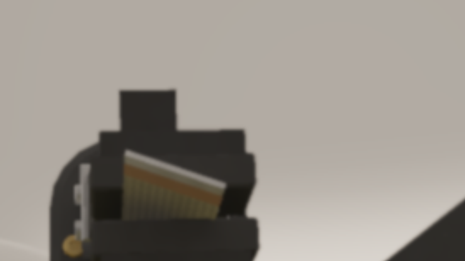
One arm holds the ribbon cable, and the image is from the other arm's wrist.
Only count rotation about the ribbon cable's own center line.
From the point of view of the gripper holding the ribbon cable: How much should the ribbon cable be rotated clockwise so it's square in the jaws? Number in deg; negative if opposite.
21
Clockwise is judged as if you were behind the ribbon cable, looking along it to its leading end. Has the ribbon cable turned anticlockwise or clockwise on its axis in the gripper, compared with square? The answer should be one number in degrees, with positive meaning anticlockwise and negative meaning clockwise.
21
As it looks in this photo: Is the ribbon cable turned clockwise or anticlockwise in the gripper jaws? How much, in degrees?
Clockwise, 21°
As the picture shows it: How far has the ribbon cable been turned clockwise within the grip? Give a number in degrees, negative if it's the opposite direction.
21
